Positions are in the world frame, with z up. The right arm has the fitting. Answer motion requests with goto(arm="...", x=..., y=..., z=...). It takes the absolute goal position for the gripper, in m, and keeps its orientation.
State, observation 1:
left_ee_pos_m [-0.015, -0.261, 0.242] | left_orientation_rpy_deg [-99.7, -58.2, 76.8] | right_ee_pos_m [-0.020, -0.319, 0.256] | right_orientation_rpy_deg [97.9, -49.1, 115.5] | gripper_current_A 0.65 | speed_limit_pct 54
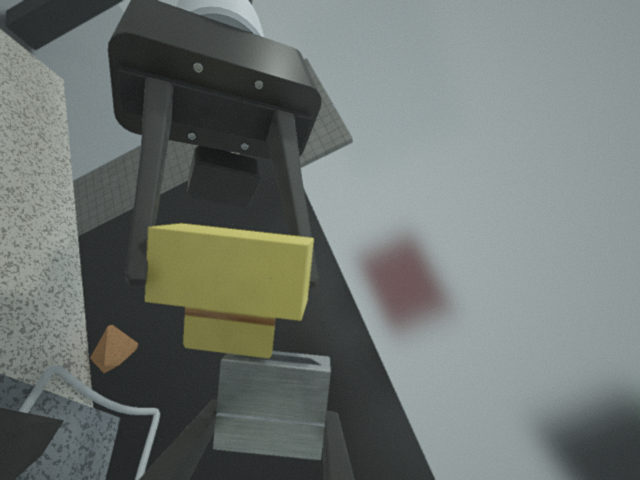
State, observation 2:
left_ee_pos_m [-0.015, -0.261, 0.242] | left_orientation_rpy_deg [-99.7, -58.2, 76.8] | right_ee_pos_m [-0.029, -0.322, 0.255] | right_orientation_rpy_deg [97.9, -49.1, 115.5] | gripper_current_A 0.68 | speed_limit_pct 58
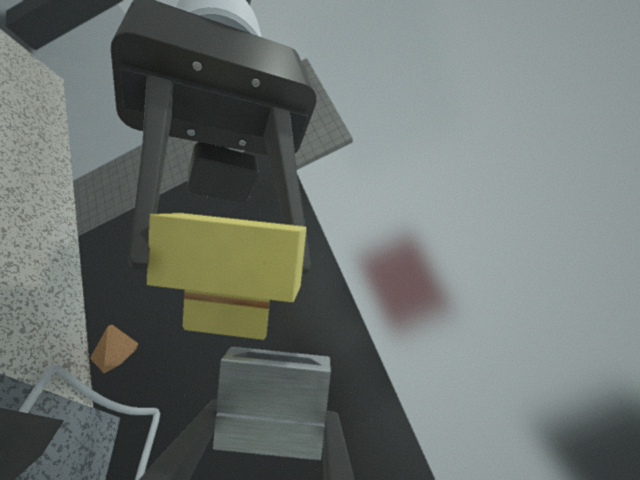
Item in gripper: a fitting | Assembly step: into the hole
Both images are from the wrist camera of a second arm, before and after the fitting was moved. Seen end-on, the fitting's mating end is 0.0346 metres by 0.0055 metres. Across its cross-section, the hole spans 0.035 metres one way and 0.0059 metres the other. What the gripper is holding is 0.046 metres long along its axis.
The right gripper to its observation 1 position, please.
goto(arm="right", x=-0.020, y=-0.319, z=0.256)
